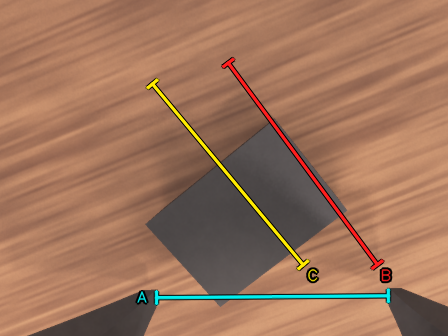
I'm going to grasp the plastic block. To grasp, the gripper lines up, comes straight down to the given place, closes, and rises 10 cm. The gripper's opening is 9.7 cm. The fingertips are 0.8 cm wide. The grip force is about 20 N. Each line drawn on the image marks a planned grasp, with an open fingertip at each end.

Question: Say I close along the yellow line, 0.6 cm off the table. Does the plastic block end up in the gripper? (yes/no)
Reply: yes
